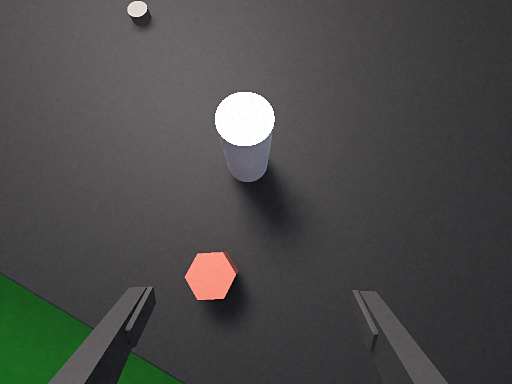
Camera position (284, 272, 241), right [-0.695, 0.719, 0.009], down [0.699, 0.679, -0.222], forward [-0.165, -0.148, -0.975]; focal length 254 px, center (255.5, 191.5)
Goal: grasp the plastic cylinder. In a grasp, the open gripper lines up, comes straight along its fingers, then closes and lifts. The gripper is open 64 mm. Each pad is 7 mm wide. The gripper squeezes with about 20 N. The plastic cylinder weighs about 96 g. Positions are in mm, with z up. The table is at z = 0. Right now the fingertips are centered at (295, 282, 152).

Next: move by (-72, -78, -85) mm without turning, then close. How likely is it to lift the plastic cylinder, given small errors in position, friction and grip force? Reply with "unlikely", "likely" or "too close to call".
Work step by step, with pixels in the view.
Open fingertips: (202, 124) and (288, 126)
Their height above the table: 67 mm
Way in: clear.
The fingers overlap it by 30 mm from their tips.
Width at the pads: 38 mm
Once gripped, the pads press on it head-on.
Weight: about 96 g
Center of mass: (246, 145)
The pads can hold that.
Answer: likely

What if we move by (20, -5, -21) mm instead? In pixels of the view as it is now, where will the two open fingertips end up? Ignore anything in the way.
(129, 315) and (289, 317)

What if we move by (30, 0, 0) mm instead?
(81, 369) and (288, 372)

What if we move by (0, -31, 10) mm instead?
(78, 226) and (285, 230)
